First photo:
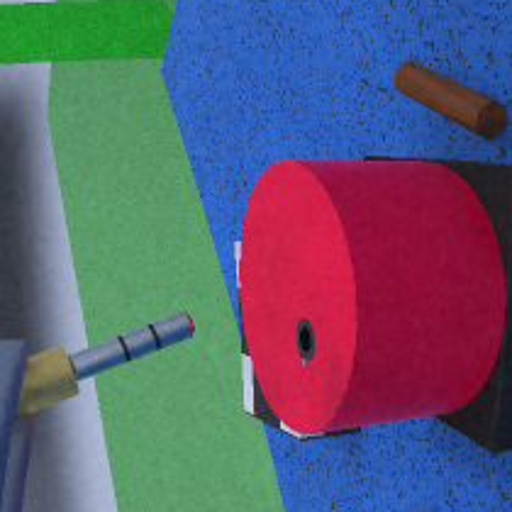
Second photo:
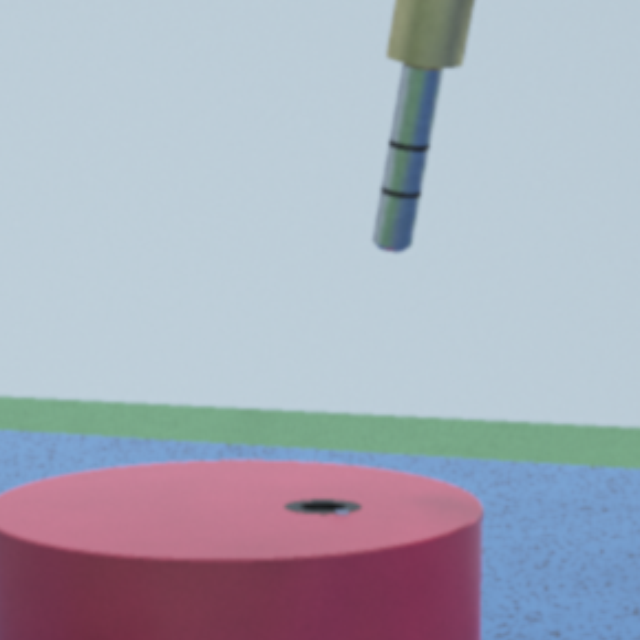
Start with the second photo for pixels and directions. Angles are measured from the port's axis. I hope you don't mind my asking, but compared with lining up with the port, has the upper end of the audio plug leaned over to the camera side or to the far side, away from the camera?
Camera side
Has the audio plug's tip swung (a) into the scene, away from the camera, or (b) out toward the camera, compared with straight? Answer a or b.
a
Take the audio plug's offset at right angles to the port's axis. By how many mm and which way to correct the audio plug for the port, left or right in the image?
10.4 mm left
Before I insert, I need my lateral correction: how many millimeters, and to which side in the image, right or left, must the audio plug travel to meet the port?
10.4 mm, left
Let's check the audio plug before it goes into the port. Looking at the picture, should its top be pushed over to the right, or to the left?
Left
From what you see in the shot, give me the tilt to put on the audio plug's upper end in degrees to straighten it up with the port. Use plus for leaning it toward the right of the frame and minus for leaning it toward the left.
-9°
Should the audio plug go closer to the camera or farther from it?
Closer
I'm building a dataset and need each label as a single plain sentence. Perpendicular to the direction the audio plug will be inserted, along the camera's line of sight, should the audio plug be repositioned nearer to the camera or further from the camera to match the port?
It should be repositioned nearer to the camera.
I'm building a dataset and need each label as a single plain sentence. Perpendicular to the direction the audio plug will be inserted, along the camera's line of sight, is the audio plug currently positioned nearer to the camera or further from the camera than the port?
It is positioned further from the camera.
